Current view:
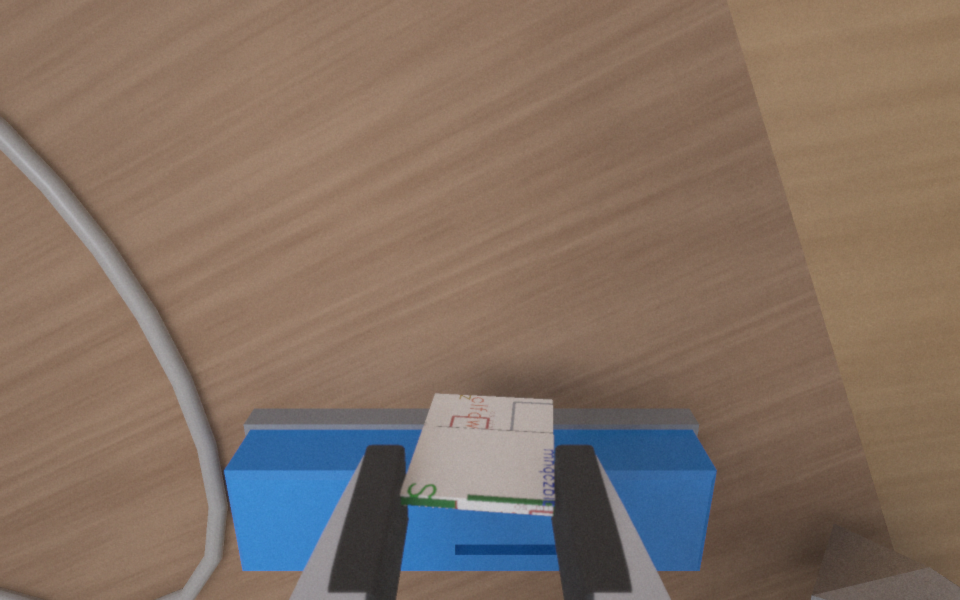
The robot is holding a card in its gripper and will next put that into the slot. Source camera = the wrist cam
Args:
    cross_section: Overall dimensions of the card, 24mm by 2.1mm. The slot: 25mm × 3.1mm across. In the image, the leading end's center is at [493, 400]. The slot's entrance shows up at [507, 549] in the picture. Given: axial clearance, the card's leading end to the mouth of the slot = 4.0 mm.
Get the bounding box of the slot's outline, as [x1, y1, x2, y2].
[454, 544, 561, 554]
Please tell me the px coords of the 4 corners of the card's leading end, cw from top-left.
[435, 393], [552, 399], [552, 408], [435, 401]
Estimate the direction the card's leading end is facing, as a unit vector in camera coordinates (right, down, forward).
[0.10, -0.35, 0.93]
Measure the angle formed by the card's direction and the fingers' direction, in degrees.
6°
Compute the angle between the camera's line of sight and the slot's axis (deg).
44°
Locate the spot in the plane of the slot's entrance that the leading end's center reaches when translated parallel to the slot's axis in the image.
[492, 390]
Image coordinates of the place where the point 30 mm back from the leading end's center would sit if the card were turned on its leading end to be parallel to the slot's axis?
[497, 498]
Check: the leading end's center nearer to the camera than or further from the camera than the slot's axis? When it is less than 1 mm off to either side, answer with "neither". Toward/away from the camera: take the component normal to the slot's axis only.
Nearer
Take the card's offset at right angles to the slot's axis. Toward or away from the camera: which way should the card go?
Away from the camera
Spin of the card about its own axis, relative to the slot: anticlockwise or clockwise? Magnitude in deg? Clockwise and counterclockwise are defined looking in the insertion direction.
0°
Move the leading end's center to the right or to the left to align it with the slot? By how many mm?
Right, 1.5 mm
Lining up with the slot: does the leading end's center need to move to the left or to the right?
Right
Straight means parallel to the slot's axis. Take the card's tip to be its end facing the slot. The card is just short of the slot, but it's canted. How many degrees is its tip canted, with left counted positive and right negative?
-6°
